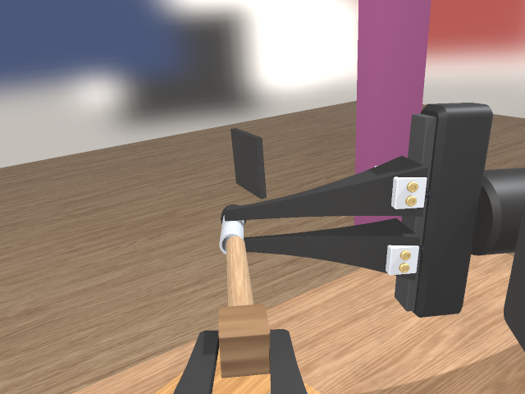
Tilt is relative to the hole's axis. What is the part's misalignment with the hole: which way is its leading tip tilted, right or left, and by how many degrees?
Left, 4 degrees
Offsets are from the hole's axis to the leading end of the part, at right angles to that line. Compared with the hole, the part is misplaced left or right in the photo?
Right
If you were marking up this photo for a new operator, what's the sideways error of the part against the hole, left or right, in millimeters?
Right, 2.1 mm
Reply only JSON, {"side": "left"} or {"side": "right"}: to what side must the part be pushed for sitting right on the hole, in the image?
{"side": "left"}
